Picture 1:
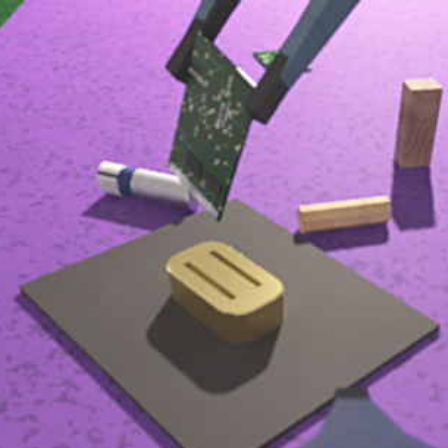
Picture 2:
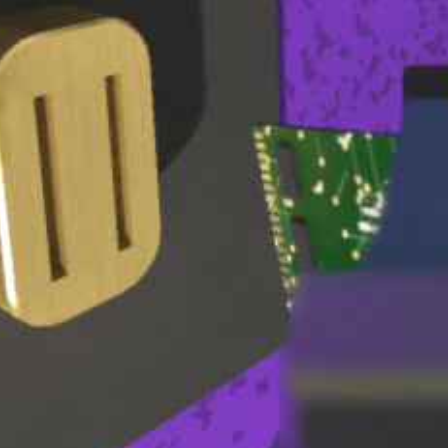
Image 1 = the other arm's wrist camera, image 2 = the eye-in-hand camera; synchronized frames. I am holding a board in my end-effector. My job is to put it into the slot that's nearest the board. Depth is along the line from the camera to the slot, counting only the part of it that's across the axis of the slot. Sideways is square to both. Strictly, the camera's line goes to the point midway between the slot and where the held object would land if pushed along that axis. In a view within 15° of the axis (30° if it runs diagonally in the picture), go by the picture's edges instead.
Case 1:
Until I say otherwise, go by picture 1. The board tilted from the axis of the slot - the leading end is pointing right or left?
left
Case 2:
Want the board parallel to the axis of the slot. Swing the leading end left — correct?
no
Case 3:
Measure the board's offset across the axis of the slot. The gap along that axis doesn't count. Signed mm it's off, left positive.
2 mm
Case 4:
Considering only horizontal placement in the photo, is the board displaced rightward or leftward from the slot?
It's displaced leftward.
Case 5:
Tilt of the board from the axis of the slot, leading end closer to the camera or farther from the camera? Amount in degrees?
farther, 5.7°
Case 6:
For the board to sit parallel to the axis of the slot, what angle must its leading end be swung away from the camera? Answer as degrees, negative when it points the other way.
-5.7
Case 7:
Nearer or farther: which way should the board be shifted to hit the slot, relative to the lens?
Farther
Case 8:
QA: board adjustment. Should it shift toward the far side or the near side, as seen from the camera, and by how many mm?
Far side, 1 mm
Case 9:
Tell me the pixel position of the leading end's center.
(193, 193)
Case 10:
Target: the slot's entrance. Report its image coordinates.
(209, 280)
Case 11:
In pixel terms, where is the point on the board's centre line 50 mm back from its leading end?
(224, 80)
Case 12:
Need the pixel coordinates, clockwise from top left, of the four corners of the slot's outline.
(182, 264), (188, 261), (237, 297), (231, 300)
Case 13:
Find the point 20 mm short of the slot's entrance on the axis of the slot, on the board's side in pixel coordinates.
(204, 245)
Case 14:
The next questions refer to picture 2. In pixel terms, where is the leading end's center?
(274, 222)
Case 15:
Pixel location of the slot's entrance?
(119, 163)
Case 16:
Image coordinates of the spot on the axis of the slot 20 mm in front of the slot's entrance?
(178, 188)
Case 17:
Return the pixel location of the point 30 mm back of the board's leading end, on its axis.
(357, 244)
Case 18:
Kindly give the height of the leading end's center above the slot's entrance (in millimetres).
46 mm
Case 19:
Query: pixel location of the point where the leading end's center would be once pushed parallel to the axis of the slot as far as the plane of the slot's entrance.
(126, 161)
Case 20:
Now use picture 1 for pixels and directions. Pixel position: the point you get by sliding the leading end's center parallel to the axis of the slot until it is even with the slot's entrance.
(206, 281)
